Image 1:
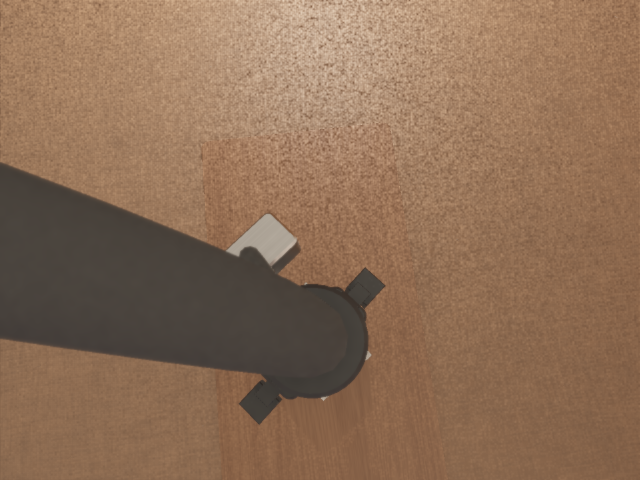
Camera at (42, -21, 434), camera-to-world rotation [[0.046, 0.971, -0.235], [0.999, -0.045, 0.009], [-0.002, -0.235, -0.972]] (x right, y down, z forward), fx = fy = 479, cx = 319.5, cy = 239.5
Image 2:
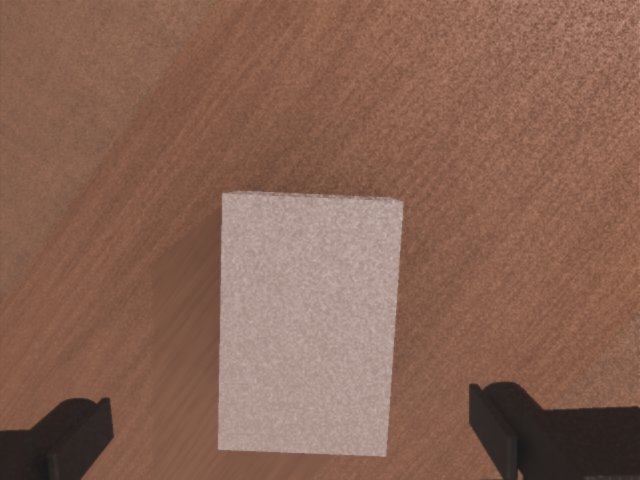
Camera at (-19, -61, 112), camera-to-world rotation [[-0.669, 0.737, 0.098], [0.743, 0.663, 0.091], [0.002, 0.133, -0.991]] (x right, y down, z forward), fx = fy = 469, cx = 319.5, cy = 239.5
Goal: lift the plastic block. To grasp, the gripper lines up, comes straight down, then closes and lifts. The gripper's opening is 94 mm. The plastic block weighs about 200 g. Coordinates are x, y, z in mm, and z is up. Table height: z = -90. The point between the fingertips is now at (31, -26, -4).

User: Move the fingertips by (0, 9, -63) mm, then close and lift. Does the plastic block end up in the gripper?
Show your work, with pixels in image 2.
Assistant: Open fingertips: (200, 351) and (435, 342)
Their height above the table: 22 mm
Way in: clear.
The fingers overlap it by 12 mm from their tips.
Width at the pads: 64 mm
Once gripped, the pads press on it head-on.
Weight: about 200 g
Center of mass: (308, 316), 11 mm horizontally from the middle of where it's gripped
The pads can hold that.
Answer: Yes

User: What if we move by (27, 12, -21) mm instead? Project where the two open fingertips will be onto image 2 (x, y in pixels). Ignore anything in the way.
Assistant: (118, 466) and (415, 454)

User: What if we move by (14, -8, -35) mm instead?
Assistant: (113, 379) and (389, 368)

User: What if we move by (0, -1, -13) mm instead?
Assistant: (129, 392) and (452, 379)

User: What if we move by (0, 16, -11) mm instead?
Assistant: (173, 432) and (496, 420)
